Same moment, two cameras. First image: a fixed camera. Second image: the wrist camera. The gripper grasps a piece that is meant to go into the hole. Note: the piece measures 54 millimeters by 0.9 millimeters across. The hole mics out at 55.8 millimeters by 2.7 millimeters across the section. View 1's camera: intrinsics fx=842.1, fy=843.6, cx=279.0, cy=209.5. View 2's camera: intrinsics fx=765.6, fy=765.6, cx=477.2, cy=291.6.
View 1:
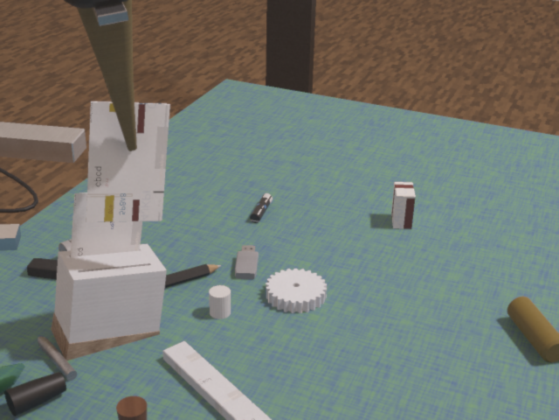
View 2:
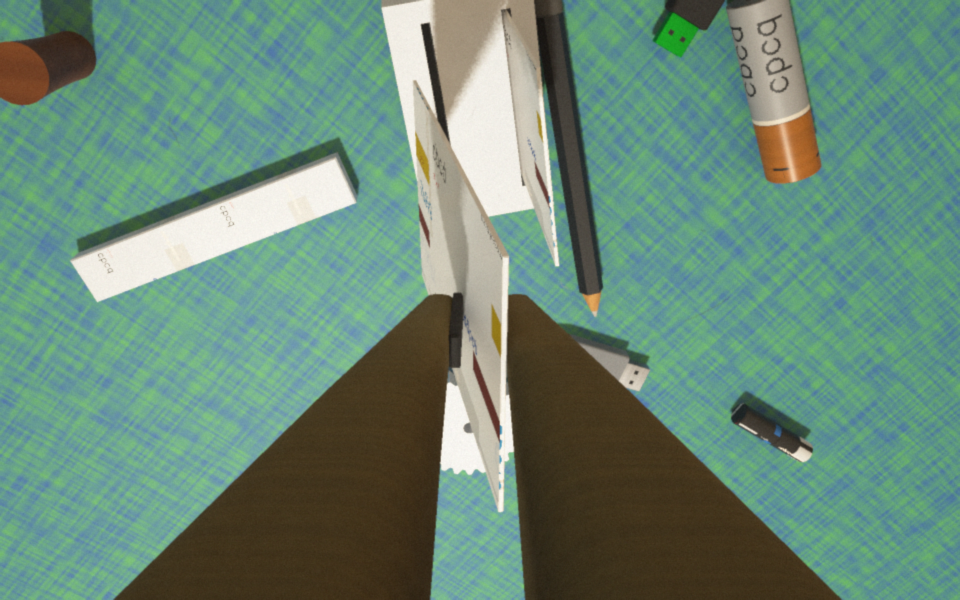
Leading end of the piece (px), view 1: [124, 221]
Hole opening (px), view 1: [115, 267]
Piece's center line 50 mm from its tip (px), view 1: [128, 153]
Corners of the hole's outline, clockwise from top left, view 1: [77, 270], [150, 263], [151, 265], [78, 272]
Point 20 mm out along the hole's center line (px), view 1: [117, 244]
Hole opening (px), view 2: [441, 116]
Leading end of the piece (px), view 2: [419, 184]
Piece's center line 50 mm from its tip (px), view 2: [458, 285]
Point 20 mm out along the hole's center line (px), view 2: [446, 142]
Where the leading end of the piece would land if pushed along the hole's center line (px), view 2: [412, 123]
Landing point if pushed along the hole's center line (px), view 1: [119, 273]
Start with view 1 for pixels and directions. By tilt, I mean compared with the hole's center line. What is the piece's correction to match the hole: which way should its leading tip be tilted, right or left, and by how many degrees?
Left, 2 degrees
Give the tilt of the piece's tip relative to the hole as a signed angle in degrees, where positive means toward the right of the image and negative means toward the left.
+2°
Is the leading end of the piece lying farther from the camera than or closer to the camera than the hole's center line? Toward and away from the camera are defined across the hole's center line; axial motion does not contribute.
Closer
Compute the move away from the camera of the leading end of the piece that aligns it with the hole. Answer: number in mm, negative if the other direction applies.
8
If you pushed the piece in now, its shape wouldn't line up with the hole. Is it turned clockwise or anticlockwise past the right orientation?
It's turned clockwise past it.
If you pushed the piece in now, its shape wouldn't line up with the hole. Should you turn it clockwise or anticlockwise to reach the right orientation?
Turn it anticlockwise.
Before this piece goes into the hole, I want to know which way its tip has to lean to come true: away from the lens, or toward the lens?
Away from the lens
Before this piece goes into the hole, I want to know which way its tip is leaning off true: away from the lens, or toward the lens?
Toward the lens
